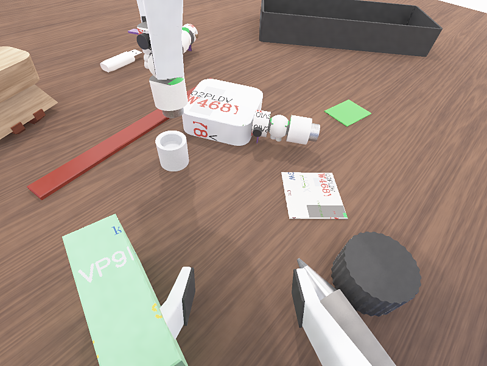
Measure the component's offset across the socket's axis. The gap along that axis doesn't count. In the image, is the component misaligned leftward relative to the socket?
No
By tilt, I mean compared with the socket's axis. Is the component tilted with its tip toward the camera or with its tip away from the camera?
It's tilted 5.3° with its tip toward the camera.
